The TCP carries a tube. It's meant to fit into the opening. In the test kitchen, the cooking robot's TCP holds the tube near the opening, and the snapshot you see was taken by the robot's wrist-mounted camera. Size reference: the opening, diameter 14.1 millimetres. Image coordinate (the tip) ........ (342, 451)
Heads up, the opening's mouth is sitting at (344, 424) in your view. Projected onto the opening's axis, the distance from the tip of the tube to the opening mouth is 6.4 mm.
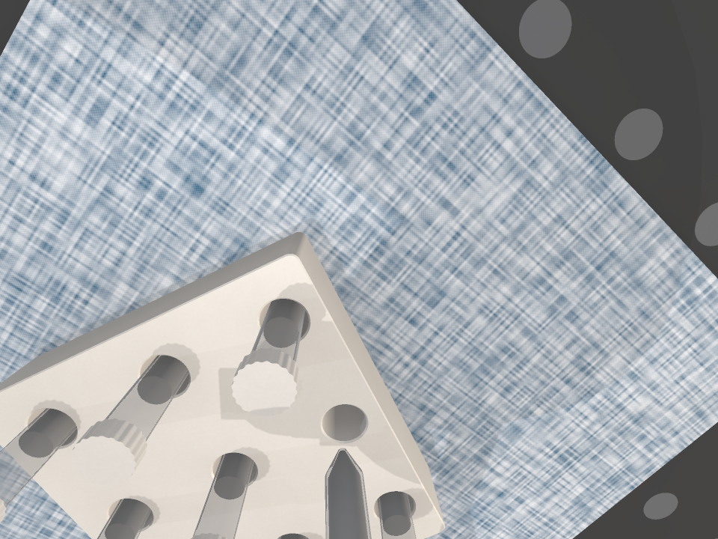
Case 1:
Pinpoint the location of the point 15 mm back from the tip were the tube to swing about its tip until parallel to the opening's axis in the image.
(343, 493)

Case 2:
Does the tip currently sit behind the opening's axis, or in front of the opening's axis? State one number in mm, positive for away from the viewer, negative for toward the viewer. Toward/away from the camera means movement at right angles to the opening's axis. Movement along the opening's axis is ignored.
4.7

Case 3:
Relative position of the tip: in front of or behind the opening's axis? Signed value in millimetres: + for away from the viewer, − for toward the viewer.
4.7

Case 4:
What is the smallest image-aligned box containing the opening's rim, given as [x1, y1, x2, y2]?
[322, 405, 366, 442]

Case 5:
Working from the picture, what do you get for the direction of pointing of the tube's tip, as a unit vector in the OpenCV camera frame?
[-0.09, -0.32, 0.94]

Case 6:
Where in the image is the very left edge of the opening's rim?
(322, 425)

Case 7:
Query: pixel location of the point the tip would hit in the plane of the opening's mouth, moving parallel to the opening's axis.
(342, 436)

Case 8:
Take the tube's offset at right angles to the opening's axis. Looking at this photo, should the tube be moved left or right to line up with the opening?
It should be moved right.
